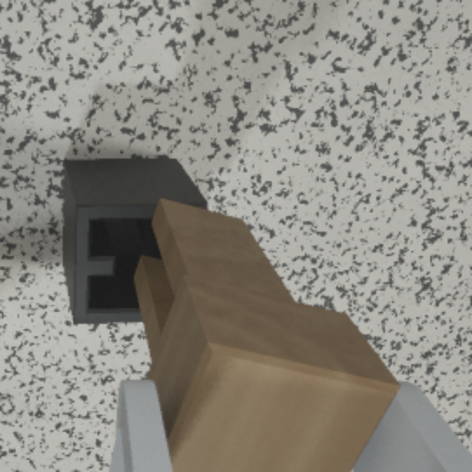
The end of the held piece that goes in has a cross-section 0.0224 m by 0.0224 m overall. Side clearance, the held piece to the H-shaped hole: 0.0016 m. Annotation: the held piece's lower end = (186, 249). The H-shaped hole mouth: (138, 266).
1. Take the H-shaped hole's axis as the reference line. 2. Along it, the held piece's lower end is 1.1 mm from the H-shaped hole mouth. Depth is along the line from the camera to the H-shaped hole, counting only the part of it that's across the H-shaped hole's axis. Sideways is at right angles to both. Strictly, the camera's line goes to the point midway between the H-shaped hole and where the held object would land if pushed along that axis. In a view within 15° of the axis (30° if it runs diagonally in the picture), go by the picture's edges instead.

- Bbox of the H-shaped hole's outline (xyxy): [89, 220, 189, 310]
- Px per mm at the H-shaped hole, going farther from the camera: 3.4
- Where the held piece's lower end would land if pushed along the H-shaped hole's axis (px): (186, 247)

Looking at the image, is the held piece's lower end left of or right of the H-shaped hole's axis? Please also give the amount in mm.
Right, 13 mm

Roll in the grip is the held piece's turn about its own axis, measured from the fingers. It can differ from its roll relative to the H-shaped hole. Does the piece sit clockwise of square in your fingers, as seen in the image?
Yes

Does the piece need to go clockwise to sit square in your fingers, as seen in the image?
No

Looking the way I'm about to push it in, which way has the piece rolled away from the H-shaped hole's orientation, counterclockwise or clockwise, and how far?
Clockwise, 14°.

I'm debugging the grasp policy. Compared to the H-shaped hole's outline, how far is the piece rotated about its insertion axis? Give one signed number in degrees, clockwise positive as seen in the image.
14°

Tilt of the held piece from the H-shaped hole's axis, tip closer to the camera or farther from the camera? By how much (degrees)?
Farther, 3°

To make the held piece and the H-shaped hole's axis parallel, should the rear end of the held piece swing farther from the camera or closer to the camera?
Farther

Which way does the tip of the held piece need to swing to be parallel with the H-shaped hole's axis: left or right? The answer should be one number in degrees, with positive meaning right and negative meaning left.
-3

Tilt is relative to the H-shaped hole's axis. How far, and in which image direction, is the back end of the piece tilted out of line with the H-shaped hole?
3° to the left
